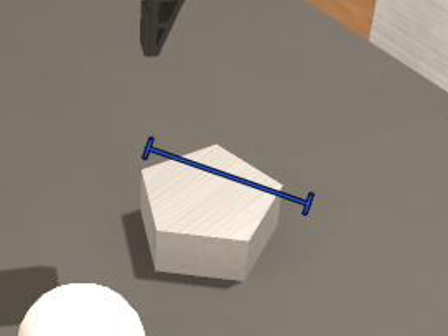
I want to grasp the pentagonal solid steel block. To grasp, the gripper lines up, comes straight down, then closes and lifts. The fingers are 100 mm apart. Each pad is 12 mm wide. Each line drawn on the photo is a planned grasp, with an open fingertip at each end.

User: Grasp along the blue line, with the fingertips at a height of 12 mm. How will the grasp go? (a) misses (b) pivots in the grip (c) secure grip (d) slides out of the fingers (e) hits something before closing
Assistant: d
